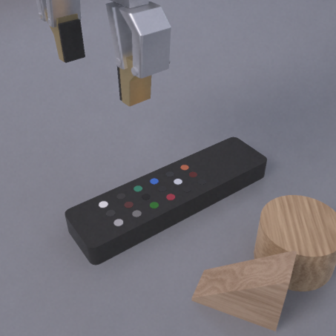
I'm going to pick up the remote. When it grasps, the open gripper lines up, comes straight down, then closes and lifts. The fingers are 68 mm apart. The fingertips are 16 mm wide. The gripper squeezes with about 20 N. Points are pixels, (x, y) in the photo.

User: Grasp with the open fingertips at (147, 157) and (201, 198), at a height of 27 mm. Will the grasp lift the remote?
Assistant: No.
